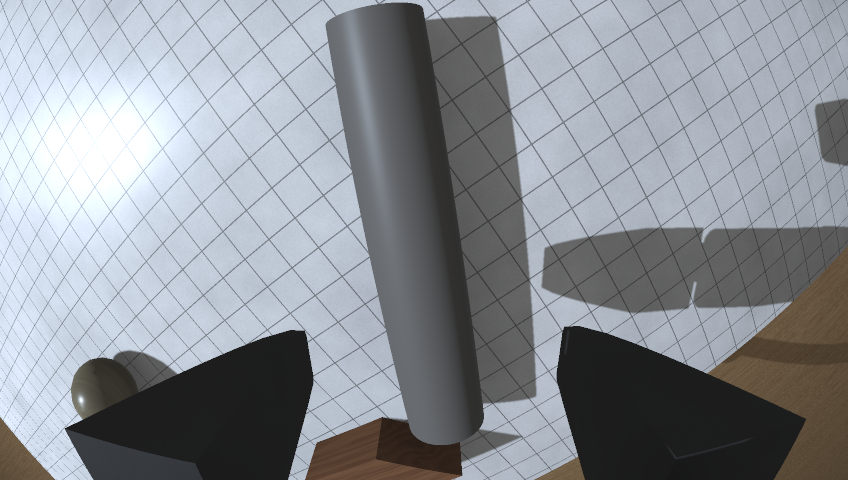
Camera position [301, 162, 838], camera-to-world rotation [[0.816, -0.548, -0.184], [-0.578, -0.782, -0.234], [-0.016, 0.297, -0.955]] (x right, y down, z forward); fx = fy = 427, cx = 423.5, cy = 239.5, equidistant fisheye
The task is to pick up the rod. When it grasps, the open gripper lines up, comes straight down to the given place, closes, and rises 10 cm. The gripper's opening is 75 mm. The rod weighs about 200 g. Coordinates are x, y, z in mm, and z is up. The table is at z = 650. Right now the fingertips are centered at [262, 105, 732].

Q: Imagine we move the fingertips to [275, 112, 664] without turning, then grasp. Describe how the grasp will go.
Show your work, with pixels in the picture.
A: Open fingertips: [362, 244] and [535, 242]
Their height above the table: 14 mm
Way in: clear.
The fingers overlap it by 25 mm from their tips.
Width at the pads: 40 mm
Once gripped, the pads press on it about 5° from head-on.
Weight: about 200 g
Center of mass: [414, 245], 1 mm horizontally from the middle of where it's gripped
The pads can hold that.
Answer: It's held firmly, and lifts cleanly.

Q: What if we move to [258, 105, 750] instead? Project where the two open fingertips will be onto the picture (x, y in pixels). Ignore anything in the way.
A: [283, 396] and [563, 394]

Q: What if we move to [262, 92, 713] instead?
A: [346, 352] and [560, 347]
